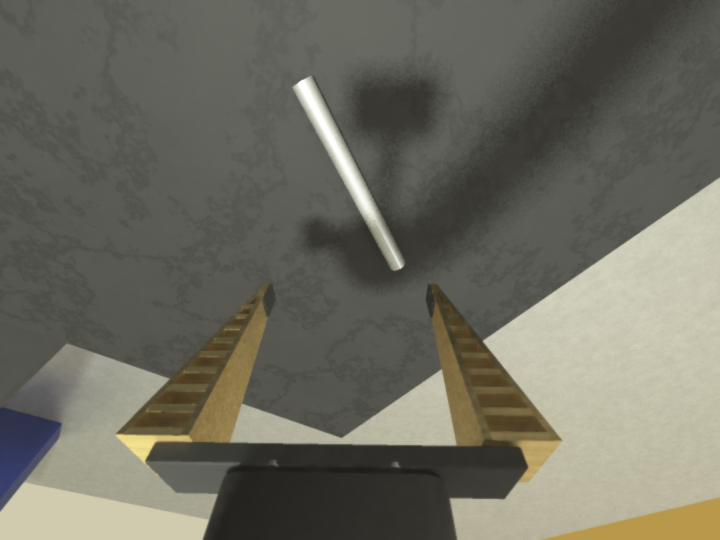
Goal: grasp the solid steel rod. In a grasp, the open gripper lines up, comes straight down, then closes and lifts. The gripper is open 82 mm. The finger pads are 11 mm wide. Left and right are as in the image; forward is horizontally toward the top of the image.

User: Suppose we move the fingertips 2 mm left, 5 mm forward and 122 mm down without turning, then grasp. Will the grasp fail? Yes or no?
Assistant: Yes

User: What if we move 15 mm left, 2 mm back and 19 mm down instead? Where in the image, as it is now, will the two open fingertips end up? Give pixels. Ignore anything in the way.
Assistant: (258, 272) and (395, 272)

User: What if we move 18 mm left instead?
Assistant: (241, 290) and (393, 291)

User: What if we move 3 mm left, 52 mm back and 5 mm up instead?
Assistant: (282, 359) and (412, 359)

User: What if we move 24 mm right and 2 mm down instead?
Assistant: (319, 289) and (470, 289)

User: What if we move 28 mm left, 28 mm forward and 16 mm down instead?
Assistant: (221, 231) and (375, 230)

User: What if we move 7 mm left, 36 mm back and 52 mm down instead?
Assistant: (290, 283) and (399, 283)

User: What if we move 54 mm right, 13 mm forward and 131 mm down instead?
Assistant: (372, 182) and (467, 181)

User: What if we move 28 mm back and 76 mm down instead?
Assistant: (304, 257) and (406, 256)
